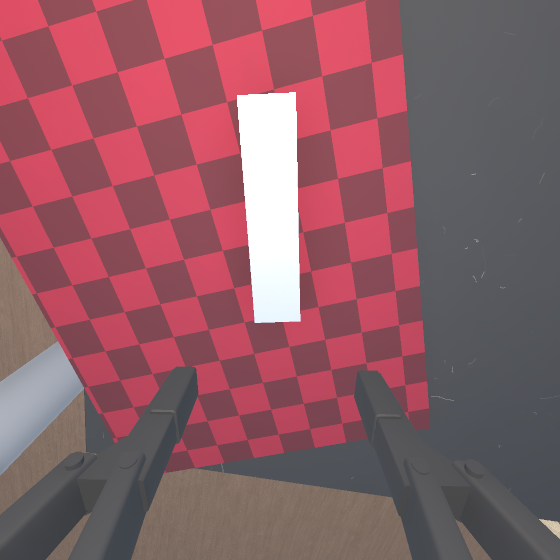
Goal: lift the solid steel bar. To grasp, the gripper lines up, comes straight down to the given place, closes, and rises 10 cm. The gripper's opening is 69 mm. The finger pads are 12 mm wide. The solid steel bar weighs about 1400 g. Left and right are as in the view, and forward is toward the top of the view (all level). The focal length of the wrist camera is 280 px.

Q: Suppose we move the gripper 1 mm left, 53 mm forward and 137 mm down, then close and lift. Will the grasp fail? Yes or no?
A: No

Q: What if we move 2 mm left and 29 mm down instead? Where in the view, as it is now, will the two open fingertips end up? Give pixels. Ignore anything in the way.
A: (210, 345) and (338, 347)

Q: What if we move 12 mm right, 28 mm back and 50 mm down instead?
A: (242, 365) and (349, 367)

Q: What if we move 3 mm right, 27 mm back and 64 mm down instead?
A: (232, 351) and (332, 353)
